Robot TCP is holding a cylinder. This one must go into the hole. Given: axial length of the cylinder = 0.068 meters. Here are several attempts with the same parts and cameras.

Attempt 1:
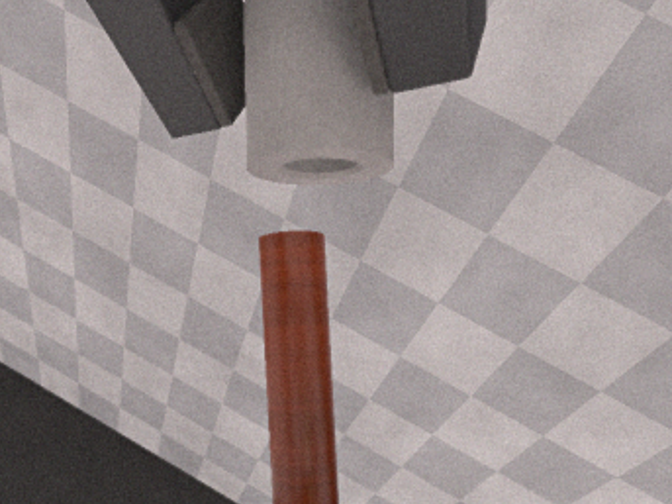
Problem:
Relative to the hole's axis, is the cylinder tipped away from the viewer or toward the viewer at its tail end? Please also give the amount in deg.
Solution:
toward, 4.4°
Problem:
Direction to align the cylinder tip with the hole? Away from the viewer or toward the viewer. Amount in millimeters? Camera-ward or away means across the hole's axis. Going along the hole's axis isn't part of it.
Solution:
toward, 2.8 mm

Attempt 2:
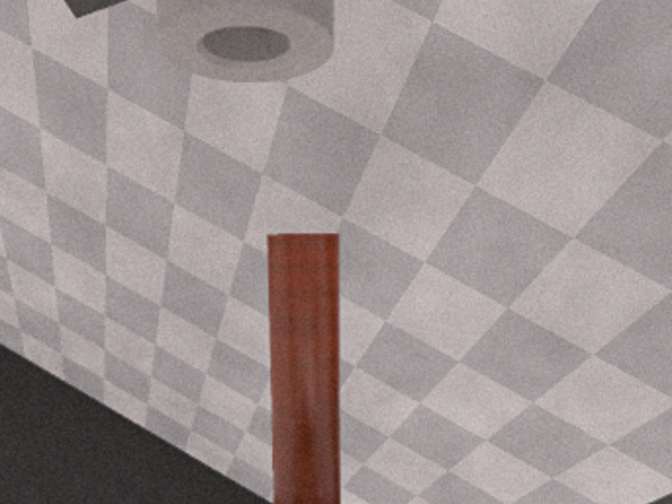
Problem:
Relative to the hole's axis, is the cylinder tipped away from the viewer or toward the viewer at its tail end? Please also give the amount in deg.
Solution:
away, 2.9°
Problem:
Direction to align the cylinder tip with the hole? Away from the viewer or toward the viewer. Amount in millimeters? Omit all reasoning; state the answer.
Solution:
toward, 5.7 mm

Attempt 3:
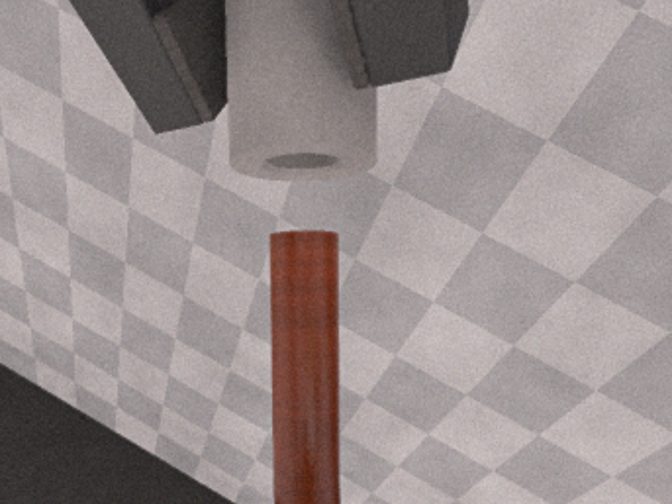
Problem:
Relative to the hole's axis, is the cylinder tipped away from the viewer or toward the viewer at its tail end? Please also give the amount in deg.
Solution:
0.0°
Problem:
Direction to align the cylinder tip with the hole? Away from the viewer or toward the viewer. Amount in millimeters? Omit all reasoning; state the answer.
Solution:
0.0 mm

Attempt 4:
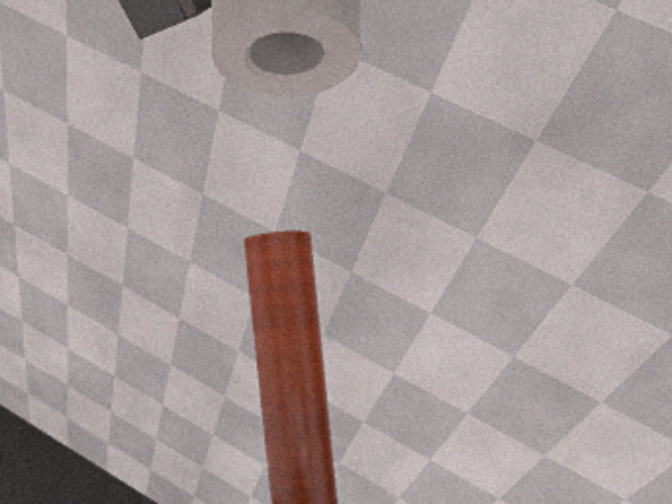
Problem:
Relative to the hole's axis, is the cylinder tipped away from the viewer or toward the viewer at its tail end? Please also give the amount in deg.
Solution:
away, 4.5°
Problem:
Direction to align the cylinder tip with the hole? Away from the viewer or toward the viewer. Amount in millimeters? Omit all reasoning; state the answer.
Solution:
toward, 4.2 mm

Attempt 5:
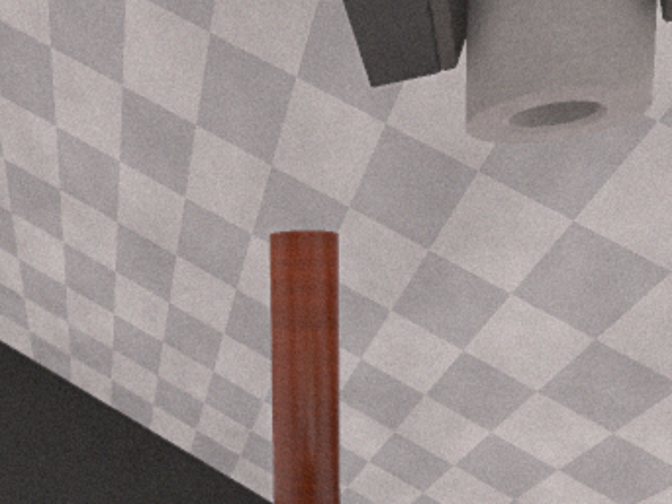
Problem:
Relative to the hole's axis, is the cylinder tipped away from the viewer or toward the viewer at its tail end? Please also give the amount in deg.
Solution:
0.0°
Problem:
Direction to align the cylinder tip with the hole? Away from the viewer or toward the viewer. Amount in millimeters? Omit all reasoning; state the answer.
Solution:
toward, 0.9 mm

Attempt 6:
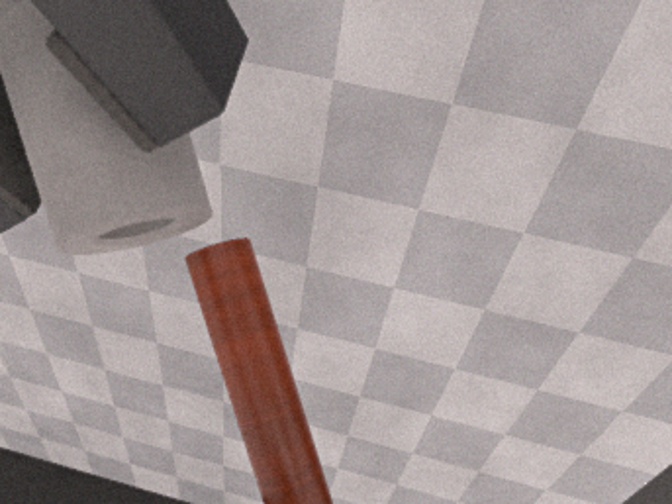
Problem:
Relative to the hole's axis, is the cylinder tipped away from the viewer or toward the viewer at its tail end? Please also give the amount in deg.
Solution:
toward, 1.7°
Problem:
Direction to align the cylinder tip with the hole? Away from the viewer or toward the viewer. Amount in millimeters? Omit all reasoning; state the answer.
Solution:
toward, 3.7 mm

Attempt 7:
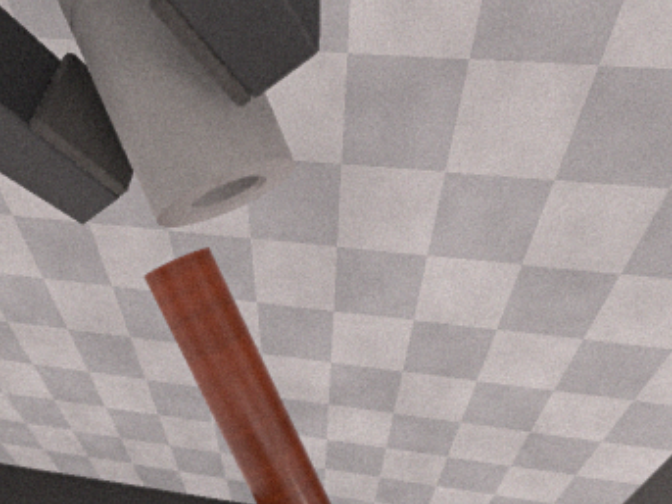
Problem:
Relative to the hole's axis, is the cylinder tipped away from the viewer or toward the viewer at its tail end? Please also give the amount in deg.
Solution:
away, 3.4°

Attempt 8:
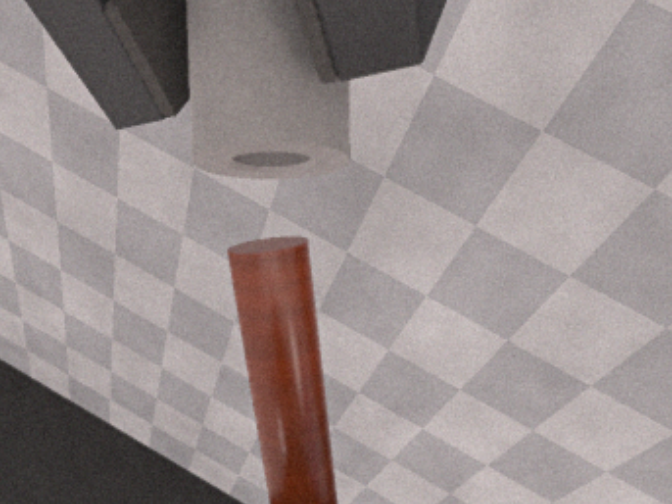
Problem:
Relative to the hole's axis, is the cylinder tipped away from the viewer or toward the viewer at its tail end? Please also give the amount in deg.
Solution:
away, 14.1°
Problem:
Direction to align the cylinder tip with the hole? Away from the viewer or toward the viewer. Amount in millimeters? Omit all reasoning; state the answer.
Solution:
away, 7.2 mm
